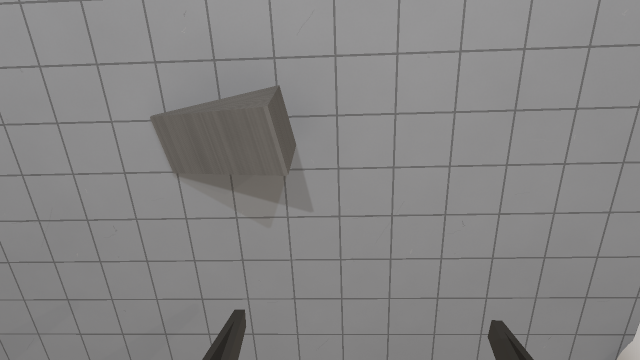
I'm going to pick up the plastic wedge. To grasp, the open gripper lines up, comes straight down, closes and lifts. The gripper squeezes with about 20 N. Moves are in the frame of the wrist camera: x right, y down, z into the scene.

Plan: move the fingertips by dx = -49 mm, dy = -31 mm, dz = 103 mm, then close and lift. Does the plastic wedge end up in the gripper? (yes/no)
no
